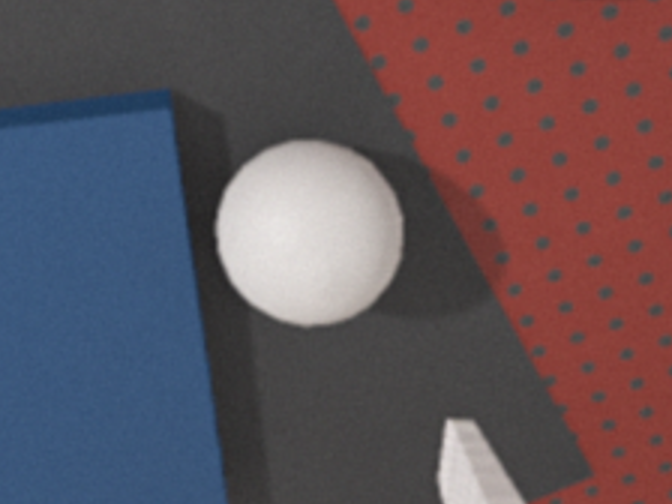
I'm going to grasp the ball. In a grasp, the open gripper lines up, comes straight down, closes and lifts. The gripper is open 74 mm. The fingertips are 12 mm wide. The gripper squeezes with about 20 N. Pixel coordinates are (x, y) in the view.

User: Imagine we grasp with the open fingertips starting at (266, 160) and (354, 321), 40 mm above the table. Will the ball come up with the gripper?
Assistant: Yes
